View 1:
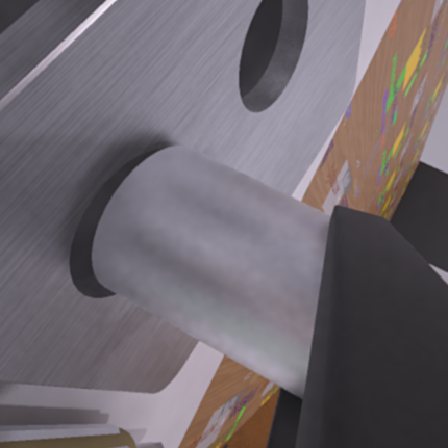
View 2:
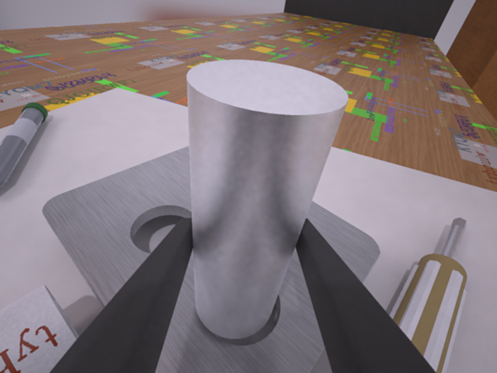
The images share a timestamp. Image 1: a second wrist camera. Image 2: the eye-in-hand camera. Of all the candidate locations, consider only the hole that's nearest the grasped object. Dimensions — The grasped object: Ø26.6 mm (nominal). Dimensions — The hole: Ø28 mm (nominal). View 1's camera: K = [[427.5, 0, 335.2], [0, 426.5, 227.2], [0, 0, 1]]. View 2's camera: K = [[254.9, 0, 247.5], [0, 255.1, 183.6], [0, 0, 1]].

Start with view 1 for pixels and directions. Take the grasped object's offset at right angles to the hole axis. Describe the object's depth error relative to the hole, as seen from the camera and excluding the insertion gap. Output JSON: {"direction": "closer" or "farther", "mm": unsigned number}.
{"direction": "closer", "mm": 1.2}
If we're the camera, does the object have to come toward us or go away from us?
away from us
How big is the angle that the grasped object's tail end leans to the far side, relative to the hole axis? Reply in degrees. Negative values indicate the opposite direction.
0
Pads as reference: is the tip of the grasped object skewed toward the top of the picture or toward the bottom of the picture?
up
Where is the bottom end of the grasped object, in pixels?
(157, 219)
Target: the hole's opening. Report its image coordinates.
(140, 224)
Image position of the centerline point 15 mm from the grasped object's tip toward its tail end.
(233, 259)
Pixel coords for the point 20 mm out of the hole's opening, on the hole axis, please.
(240, 278)
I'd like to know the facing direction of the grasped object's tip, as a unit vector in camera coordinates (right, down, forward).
[-0.89, -0.44, 0.15]
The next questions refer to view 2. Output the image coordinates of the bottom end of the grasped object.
(234, 296)
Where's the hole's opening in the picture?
(240, 300)
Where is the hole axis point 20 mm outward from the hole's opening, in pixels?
(247, 267)
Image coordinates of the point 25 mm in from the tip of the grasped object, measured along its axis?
(241, 251)
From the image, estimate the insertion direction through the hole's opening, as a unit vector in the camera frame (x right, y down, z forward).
[-0.11, 0.78, 0.62]
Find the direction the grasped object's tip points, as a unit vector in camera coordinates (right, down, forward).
[-0.11, 0.78, 0.62]
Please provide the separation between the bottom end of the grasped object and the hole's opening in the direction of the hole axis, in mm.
2.7
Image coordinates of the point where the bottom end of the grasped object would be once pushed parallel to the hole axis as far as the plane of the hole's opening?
(234, 300)
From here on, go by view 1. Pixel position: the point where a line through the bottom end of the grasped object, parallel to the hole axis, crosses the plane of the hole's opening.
(143, 212)
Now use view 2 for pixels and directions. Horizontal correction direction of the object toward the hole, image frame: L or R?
R
